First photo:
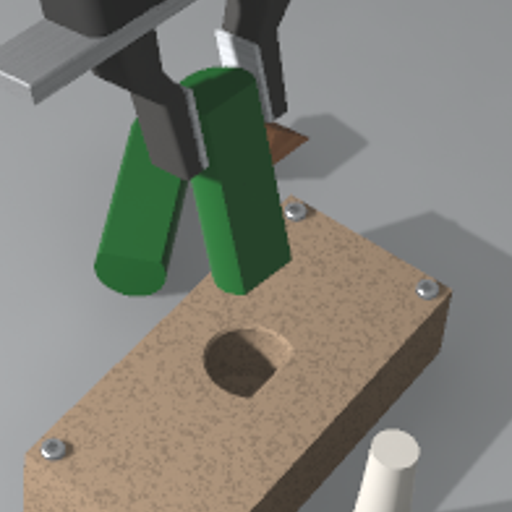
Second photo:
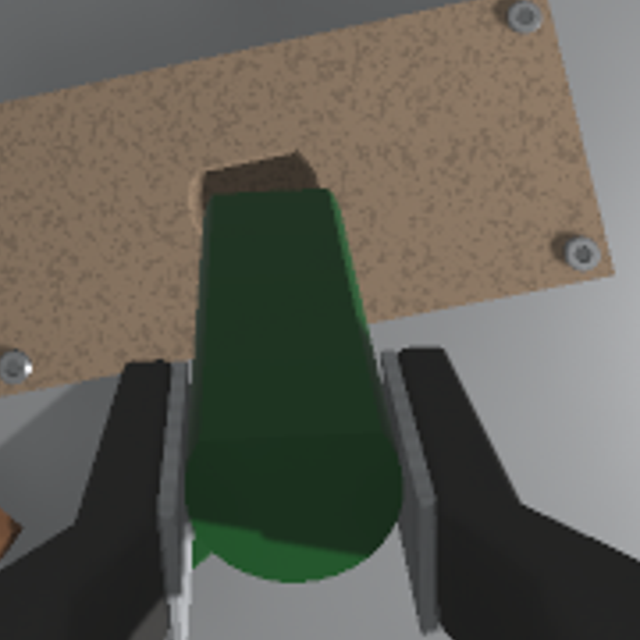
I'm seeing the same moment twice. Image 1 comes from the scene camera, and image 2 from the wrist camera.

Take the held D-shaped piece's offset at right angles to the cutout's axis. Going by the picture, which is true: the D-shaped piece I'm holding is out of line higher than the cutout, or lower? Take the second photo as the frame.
higher
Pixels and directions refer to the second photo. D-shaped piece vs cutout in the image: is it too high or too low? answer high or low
high
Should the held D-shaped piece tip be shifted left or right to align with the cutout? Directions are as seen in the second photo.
Left
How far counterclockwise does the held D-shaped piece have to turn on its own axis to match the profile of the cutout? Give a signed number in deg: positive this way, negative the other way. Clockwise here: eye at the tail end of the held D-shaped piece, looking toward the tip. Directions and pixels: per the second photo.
+9
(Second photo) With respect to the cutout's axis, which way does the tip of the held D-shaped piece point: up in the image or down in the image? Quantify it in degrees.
17° up
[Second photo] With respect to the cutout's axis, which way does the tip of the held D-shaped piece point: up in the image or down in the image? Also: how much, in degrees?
17° up
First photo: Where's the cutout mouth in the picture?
[249, 360]
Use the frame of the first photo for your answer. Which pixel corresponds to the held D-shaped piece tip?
[252, 269]
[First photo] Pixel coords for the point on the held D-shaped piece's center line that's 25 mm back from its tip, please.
[236, 195]
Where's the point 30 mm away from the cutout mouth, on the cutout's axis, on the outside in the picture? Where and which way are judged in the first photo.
[258, 290]
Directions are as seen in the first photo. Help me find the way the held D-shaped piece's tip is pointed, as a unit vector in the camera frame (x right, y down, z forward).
[0.19, 0.85, 0.49]
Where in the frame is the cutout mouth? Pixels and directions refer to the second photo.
[254, 200]
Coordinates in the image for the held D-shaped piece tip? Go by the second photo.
[272, 228]
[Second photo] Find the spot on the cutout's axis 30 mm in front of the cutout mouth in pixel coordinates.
[247, 222]
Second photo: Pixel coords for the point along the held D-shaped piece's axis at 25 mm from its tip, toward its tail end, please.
[279, 312]
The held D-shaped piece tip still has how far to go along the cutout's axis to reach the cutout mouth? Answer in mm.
43.2 mm
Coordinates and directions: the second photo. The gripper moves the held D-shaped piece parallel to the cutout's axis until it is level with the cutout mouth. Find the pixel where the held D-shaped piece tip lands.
[277, 195]
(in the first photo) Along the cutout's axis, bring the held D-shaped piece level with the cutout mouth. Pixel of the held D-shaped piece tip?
[240, 371]
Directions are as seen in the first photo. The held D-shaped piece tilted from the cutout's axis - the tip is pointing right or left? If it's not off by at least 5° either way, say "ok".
Right
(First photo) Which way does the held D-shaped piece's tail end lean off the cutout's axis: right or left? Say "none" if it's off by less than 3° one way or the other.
Left
